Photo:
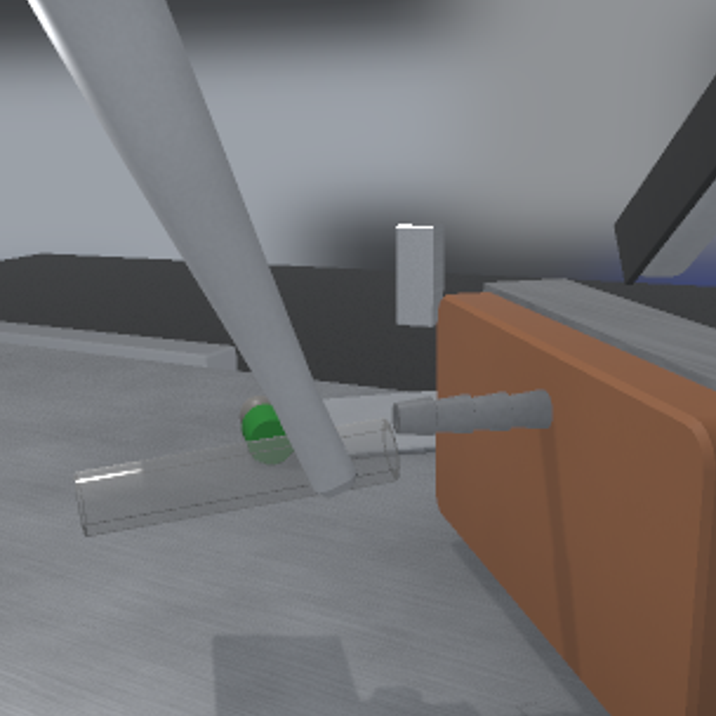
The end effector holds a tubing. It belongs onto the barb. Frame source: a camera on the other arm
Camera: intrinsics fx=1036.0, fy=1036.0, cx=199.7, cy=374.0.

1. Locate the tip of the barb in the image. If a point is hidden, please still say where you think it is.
(395, 418)
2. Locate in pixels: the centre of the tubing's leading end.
(390, 449)
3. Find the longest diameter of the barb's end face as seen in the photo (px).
31 px
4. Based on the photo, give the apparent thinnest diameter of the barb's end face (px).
8 px
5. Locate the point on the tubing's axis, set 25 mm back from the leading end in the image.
(248, 474)
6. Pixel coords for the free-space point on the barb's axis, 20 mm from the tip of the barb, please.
(280, 425)
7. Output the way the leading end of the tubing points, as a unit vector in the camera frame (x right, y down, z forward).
[0.98, -0.17, 0.04]
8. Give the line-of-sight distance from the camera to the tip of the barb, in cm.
18.1 cm
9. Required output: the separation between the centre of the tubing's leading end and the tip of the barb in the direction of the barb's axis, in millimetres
0.8 mm
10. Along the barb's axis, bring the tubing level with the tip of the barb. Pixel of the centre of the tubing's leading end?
(395, 449)
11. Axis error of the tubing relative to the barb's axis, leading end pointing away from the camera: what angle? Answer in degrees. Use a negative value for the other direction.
-2
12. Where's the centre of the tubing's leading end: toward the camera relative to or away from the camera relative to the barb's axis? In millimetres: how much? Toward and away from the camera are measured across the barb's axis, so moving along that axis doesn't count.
away, 2.1 mm
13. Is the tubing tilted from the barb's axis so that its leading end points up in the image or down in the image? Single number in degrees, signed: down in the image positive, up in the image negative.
-6
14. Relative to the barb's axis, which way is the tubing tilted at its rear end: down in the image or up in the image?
down
